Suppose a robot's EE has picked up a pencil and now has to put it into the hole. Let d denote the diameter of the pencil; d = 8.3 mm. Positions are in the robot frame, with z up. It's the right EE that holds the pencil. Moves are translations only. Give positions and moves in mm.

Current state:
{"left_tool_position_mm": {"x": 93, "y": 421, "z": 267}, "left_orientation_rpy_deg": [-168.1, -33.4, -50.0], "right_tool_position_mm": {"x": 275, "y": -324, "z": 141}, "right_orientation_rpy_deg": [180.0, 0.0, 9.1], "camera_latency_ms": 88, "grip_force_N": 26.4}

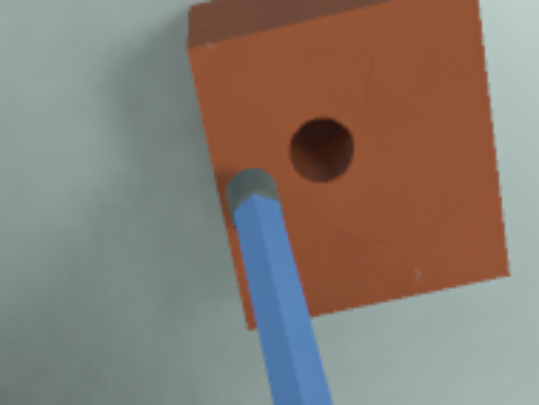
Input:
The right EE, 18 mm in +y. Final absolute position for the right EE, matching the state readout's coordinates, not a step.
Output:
{"x": 275, "y": -306, "z": 141}
